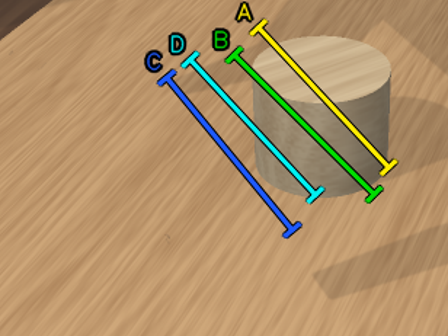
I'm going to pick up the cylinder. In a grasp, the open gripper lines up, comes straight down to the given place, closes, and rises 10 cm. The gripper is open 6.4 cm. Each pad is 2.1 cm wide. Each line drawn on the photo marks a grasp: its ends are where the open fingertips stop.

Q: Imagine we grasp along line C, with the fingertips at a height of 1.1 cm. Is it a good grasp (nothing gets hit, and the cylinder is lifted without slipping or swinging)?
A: No
